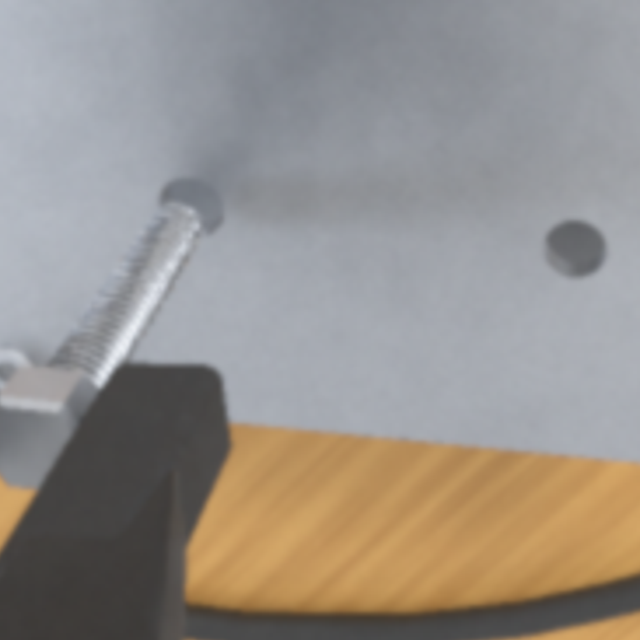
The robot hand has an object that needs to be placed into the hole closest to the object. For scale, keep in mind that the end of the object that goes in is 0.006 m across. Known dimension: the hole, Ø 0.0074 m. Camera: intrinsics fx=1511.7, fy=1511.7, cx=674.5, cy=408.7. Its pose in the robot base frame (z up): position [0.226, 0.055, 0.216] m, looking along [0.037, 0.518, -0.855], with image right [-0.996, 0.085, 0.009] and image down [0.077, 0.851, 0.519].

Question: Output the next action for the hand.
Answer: It's lined up and straight, so push it straight in.
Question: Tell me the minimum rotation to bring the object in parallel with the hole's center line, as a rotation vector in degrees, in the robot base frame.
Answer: [0, 0, 0]
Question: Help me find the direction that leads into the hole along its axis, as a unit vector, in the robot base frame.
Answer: [0.00, 0.00, -1.00]
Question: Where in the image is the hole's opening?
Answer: (191, 207)
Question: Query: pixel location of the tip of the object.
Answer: (178, 226)
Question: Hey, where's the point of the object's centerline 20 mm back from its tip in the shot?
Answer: (123, 310)
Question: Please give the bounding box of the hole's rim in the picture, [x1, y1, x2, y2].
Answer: [158, 177, 224, 237]
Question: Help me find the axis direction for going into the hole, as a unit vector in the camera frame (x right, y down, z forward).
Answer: [-0.01, -0.52, 0.85]
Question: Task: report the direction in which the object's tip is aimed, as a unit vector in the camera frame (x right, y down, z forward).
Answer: [-0.01, -0.52, 0.85]
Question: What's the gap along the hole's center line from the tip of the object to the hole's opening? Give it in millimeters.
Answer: 5.0 mm
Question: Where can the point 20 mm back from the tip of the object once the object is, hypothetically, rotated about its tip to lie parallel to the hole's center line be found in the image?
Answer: (123, 310)
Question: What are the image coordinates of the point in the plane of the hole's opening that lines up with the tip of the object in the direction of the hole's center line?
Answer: (190, 208)
